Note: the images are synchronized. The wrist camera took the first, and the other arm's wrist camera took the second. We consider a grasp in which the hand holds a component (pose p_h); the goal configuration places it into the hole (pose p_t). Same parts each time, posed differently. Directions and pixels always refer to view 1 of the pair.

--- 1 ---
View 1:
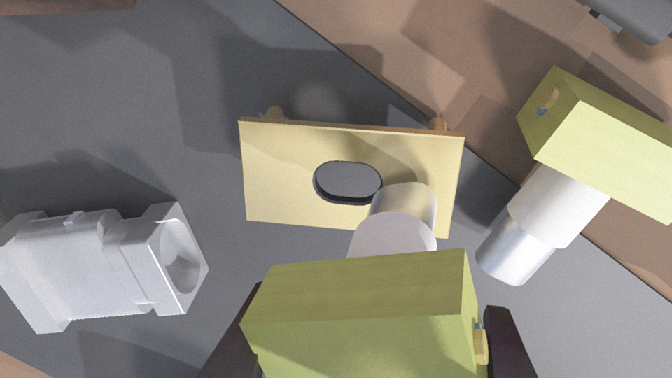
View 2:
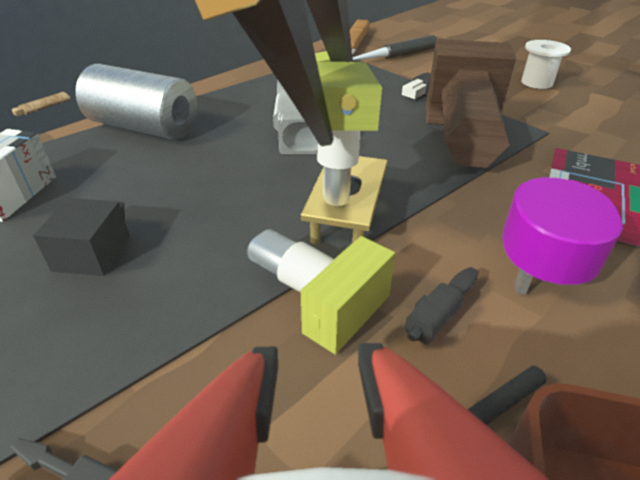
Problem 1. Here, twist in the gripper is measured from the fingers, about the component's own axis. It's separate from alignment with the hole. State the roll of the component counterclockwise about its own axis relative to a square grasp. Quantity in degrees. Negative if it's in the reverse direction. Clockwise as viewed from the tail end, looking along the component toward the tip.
18.6
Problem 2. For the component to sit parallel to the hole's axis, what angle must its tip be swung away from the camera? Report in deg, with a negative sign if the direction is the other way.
0.5
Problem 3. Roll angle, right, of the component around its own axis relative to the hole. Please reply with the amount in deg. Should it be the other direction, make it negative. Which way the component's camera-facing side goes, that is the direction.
-18.6
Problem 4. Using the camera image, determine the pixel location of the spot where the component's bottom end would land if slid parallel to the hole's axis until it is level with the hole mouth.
(405, 195)

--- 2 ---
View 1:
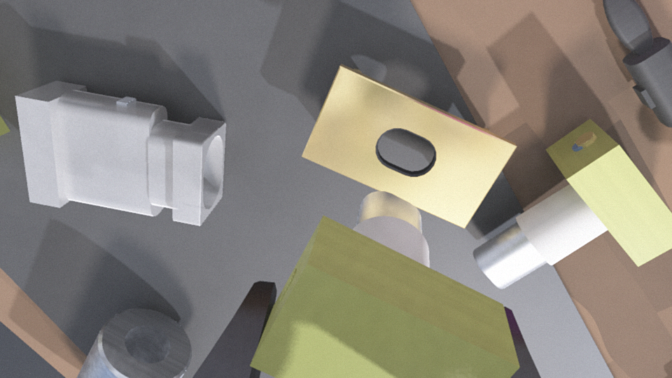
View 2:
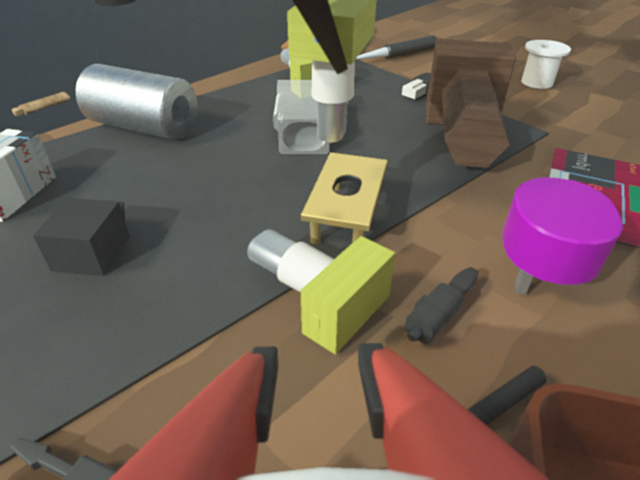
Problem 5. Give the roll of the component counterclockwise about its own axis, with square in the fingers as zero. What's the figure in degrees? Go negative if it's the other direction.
-24.0
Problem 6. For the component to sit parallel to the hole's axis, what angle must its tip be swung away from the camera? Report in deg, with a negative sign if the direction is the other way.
-0.2
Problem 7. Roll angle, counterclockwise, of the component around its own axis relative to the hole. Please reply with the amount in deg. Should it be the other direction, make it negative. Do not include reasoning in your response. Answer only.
-3.0
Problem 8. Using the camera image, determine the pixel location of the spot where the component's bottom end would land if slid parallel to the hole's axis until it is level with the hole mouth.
(392, 175)

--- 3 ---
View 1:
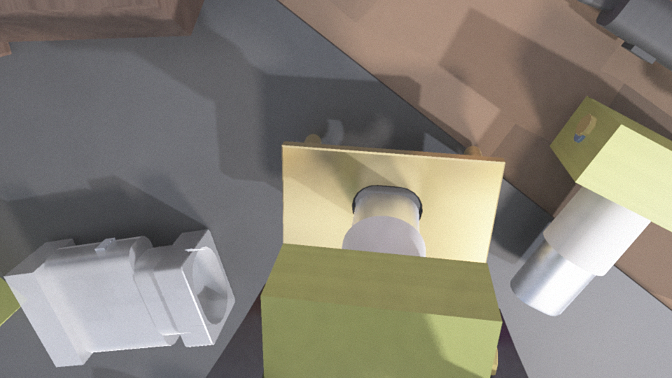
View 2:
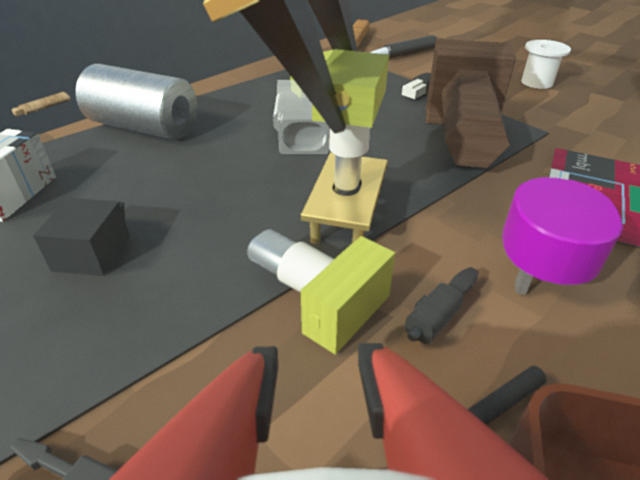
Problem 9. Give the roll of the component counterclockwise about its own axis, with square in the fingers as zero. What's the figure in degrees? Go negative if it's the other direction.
0.0
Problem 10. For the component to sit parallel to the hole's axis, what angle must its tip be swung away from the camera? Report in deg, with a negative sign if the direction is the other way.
0.0
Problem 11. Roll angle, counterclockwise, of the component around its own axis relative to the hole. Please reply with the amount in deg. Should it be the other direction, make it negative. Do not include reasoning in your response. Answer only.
0.0
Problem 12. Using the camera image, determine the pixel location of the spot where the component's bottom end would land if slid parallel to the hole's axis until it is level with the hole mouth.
(386, 208)

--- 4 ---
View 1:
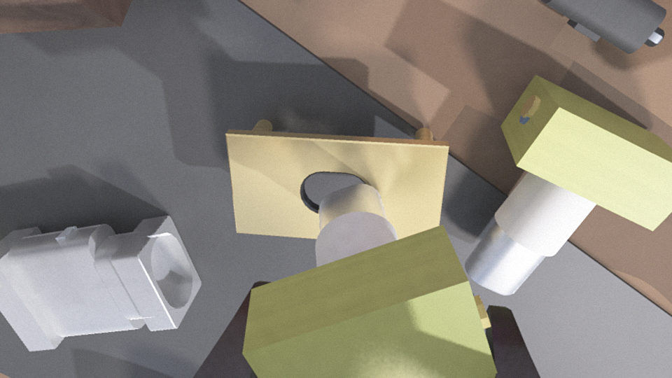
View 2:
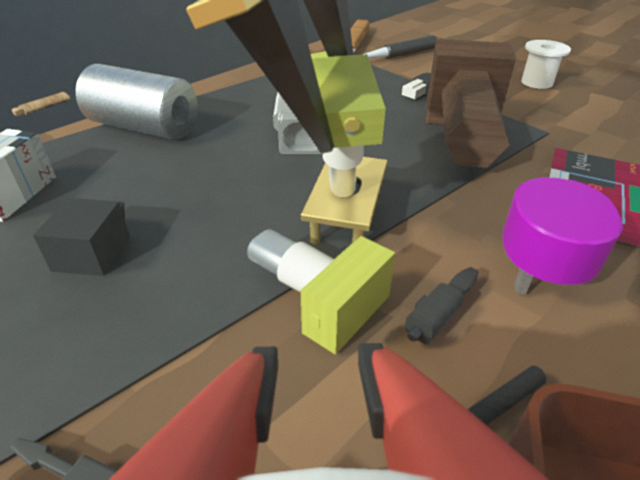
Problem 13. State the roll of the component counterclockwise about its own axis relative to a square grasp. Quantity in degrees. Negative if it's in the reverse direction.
21.9
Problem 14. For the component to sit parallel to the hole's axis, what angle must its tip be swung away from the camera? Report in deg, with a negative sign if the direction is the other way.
-3.3
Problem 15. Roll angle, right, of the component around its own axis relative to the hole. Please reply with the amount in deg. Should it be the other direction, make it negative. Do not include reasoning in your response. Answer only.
-20.7
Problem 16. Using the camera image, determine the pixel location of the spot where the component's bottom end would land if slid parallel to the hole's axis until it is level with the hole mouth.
(351, 200)
